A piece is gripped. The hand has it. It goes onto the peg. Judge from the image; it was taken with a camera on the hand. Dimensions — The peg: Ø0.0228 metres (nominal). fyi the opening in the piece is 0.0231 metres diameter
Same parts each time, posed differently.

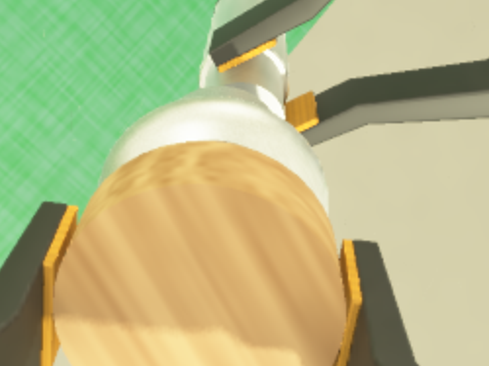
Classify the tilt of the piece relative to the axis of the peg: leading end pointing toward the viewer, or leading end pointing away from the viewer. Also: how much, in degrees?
0°
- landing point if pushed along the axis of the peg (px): (223, 123)
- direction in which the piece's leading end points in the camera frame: [0.02, -0.33, 0.94]
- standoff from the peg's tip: 13.8 mm

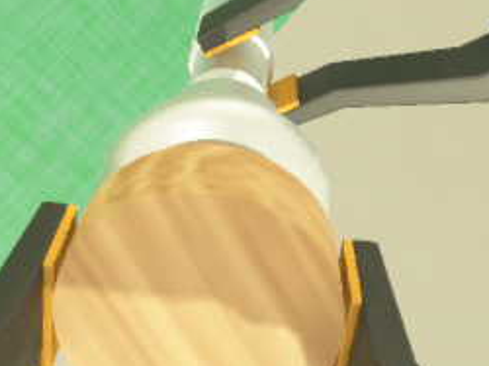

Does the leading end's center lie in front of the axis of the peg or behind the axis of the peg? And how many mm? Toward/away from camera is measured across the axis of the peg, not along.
in front, 5.1 mm

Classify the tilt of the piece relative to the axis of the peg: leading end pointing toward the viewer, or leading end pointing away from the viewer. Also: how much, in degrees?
0°
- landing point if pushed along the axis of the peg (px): (227, 90)
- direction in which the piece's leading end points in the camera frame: [0.03, -0.37, 0.93]
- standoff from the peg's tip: 28.5 mm

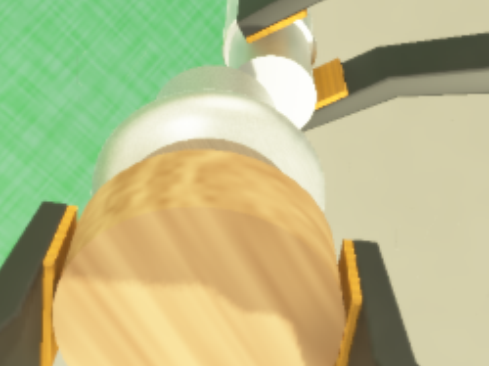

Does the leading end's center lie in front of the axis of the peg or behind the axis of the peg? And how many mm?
behind, 1.4 mm

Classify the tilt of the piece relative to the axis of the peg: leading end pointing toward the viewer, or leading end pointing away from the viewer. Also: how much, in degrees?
toward, 2°
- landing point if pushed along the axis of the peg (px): (216, 100)
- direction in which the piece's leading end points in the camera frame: [0.00, -0.44, 0.90]
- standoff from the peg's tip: 12.0 mm

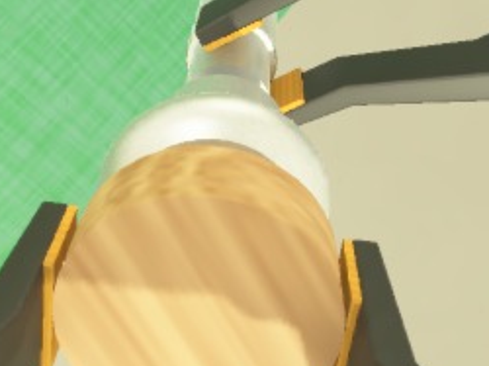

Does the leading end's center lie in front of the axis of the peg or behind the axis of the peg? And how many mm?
0.0 mm

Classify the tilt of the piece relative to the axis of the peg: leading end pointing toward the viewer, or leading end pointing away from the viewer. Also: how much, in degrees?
0°
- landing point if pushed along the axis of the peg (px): (225, 105)
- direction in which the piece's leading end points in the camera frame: [0.03, -0.39, 0.92]
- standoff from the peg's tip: 15.4 mm
